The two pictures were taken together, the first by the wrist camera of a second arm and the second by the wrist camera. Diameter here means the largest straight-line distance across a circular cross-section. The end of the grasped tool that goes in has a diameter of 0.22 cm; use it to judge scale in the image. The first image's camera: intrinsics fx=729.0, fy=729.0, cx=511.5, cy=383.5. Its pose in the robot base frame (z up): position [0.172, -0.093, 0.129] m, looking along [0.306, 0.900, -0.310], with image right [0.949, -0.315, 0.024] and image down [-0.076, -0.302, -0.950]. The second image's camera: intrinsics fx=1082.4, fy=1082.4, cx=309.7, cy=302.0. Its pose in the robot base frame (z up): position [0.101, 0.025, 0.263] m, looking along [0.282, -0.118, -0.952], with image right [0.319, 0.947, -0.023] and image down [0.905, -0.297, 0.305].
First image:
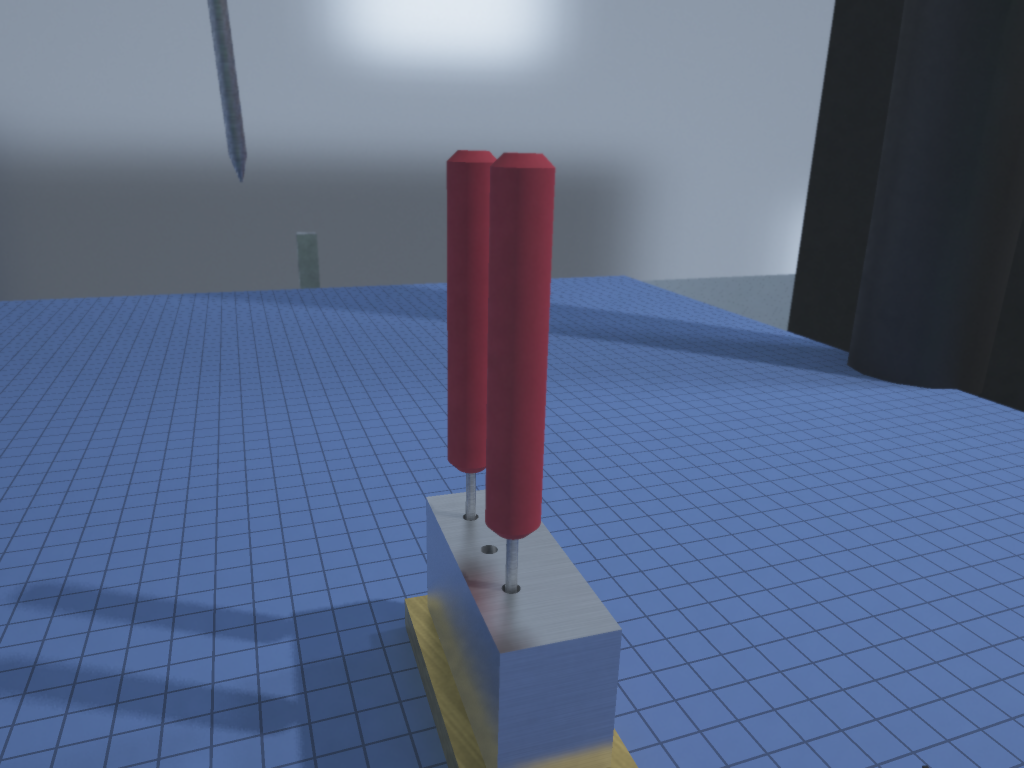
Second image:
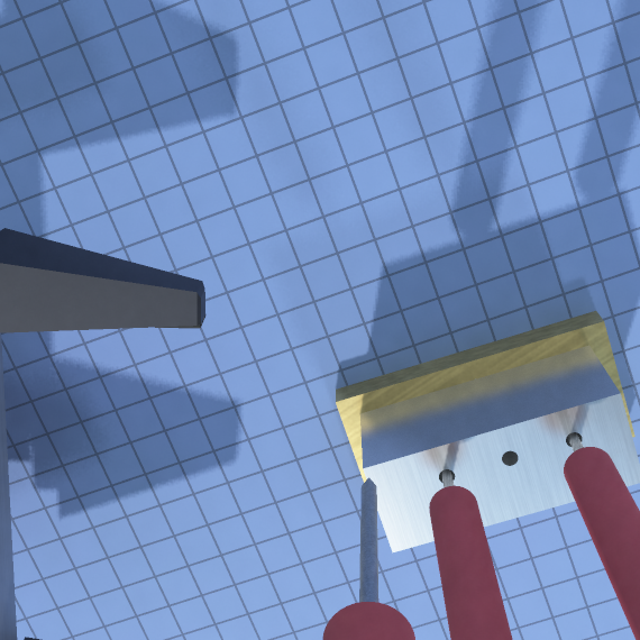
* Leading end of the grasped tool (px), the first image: [241, 182]
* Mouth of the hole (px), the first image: [489, 549]
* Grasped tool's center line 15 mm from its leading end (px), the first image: [224, 51]
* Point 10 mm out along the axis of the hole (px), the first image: [489, 504]
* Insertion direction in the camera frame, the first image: [-0.02, 0.95, 0.31]
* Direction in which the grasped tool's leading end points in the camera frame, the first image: [0.01, 0.94, 0.34]
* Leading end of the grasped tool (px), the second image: [369, 478]
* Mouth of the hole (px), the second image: [510, 458]
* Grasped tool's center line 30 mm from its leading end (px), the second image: [369, 589]
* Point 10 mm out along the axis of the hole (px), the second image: [517, 480]
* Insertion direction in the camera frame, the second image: [0.02, -0.31, 0.95]
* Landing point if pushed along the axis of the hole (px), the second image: [359, 318]
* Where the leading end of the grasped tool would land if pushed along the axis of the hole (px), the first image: [283, 654]

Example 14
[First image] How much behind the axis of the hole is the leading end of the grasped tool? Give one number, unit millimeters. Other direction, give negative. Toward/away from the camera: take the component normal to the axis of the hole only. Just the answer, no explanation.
-26.8

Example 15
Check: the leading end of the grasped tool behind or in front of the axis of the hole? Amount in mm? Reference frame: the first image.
In front, 26.8 mm

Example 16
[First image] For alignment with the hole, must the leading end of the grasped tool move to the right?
Yes

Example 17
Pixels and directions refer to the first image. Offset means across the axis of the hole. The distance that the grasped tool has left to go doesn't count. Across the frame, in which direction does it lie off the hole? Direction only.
left

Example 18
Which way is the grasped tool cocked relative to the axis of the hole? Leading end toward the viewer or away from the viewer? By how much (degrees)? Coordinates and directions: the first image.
Away, 1 degree

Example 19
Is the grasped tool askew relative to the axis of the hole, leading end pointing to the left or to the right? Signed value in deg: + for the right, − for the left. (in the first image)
2

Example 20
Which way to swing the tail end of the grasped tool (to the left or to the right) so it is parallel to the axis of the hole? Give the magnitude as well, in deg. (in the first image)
Right, 2 degrees

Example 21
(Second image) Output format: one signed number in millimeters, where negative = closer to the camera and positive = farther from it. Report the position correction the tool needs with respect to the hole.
38.0

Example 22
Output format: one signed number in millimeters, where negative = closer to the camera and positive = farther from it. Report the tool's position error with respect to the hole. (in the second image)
-38.0
